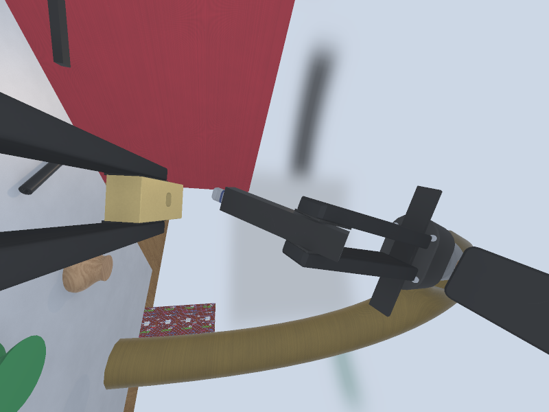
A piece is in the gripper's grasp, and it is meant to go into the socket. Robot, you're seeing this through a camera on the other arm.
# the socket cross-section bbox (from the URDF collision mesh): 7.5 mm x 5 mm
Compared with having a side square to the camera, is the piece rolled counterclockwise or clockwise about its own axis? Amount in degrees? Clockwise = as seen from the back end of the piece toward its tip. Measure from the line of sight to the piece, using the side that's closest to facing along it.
Unclear from this view: somewhere between 10 degrees counterclockwise and 41 degrees counterclockwise. A closer look or another angle would help.

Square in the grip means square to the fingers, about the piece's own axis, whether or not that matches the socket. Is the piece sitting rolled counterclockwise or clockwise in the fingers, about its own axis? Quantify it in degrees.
Unclear from this view: probably between 19 degrees clockwise and 13 degrees counterclockwise. I'd look again from closer, or from another side.

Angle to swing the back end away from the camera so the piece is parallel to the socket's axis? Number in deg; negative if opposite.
+18

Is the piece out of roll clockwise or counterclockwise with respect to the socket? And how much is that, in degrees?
Unclear from this view: somewhere between 10 degrees clockwise and 21 degrees counterclockwise. A closer look or another angle would help.

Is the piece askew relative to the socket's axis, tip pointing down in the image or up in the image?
Up

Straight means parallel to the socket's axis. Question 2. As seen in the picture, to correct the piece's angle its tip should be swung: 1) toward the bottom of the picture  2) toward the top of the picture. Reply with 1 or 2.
1

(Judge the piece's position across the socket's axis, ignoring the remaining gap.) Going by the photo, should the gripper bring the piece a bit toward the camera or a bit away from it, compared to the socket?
A bit toward the camera, 5.3 mm.
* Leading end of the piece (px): (214, 193)
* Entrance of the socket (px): (168, 199)
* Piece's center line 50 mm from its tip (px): (299, 228)
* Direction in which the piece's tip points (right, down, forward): [-0.87, -0.34, 0.35]
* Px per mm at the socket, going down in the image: 1.9
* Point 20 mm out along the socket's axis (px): (206, 201)
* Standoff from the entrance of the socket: 22.6 mm
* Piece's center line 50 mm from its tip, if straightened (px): (308, 197)
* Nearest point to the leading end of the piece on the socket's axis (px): (210, 201)
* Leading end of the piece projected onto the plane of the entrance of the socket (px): (174, 191)
